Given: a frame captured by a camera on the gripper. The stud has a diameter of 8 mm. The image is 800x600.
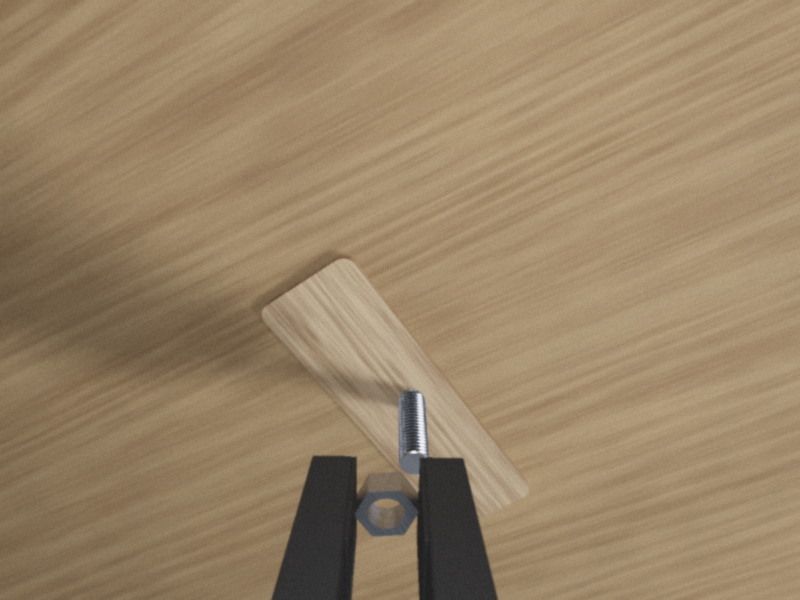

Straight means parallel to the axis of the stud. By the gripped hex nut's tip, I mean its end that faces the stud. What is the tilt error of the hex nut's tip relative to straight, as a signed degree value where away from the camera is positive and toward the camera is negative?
+5°

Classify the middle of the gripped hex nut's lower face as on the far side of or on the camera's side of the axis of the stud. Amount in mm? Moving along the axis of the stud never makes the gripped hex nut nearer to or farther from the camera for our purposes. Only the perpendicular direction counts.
1.9 mm to the camera's side

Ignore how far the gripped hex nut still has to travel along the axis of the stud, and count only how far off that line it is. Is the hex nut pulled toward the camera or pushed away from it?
pulled
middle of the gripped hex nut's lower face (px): [386, 493]
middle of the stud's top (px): [414, 463]
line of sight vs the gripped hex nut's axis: 40°
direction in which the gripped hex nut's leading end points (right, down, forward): [-0.01, -0.38, 0.92]
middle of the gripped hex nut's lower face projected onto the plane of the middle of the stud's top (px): [387, 458]
